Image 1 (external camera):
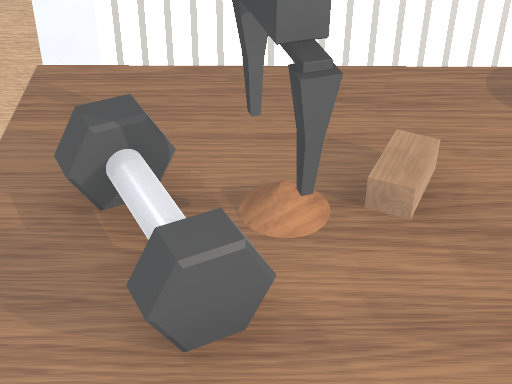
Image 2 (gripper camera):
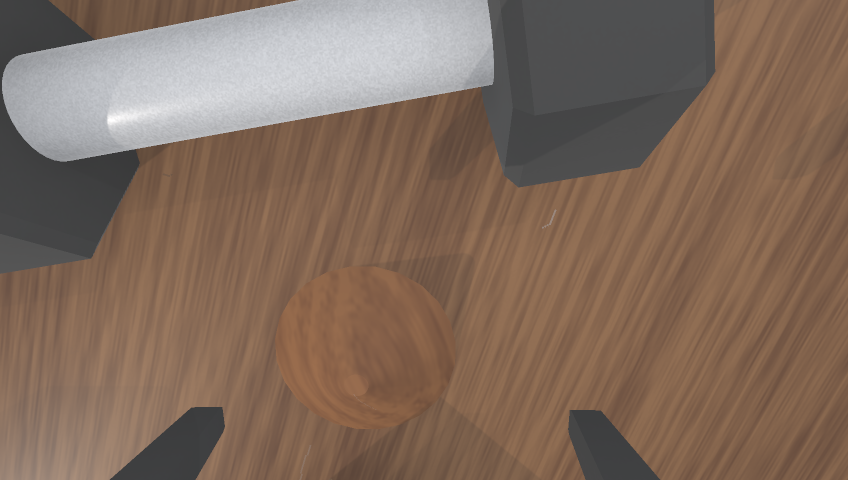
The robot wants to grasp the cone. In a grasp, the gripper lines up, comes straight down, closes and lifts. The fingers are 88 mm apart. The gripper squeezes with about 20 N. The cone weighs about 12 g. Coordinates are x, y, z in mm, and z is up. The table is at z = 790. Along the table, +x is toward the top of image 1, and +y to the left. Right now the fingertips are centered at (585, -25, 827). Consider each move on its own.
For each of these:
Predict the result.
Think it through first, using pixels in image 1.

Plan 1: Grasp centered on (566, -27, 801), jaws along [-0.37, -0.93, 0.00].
Open fingertips: (216, 186) and (348, 218)
Their height above the table: 11 mm
Way in: clear.
The fingers overlap it by 7 mm from their tips.
They meet a corner or a slope.
That's too steep for friction to hold.
Answer: It slips out of the fingers as they lift.

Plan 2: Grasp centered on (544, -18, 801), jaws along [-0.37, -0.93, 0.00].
Open fingertips: (200, 207) and (336, 242)
Their height above the table: 11 mm
Way in: clear.
Between the pads: nothing. They close 10 mm short of it.
Answer: The fingers miss it, and close on air.
